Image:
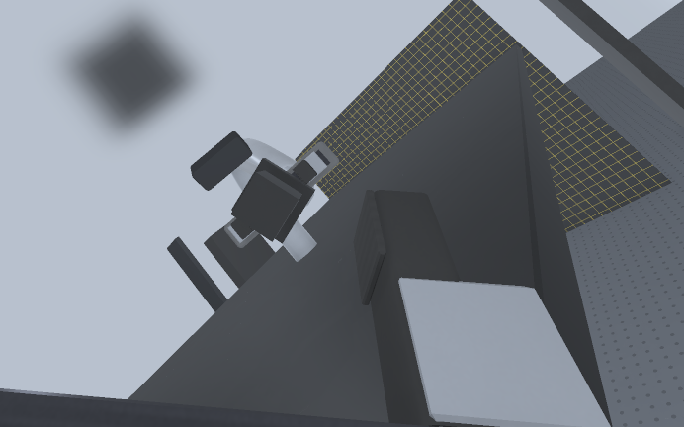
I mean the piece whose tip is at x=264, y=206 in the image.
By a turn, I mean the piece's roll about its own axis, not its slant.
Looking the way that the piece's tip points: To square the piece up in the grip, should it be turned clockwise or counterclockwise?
counterclockwise
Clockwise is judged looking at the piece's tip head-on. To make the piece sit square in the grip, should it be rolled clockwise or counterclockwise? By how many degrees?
clockwise, 17 deg
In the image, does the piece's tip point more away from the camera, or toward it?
toward
